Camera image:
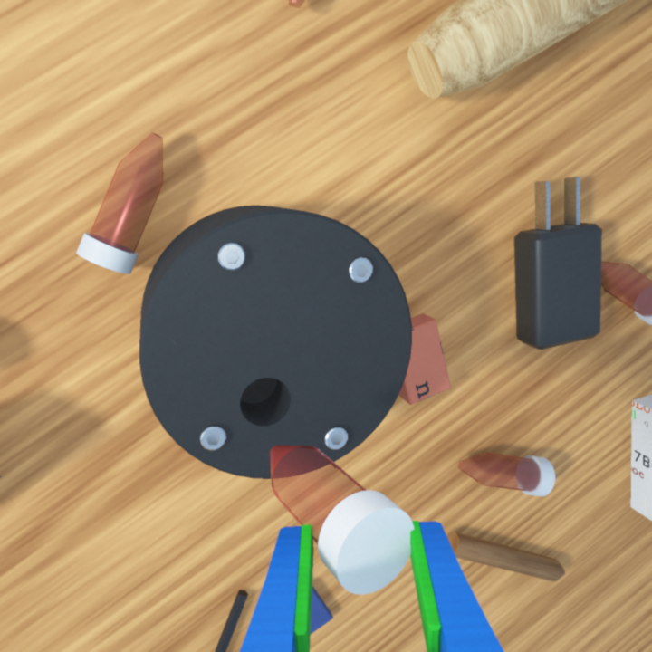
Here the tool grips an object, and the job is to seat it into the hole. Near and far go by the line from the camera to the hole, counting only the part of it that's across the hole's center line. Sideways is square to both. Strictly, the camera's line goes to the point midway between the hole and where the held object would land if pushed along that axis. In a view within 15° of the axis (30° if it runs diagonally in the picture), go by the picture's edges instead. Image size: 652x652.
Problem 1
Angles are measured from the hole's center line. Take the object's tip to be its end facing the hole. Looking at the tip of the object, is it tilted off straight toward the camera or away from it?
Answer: Toward
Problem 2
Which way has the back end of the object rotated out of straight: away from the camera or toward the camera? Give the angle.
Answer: Away from the camera, 6.3°
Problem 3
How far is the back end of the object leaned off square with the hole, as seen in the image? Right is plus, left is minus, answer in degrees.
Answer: 10.9°
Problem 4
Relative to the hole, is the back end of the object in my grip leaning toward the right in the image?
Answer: Yes
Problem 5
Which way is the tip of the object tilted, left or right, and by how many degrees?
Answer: Left, 10.9 degrees
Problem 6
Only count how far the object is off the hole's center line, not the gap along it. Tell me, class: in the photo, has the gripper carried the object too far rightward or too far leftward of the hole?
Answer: It has carried it too far leftward.
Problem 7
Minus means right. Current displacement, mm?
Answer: 3.2 mm
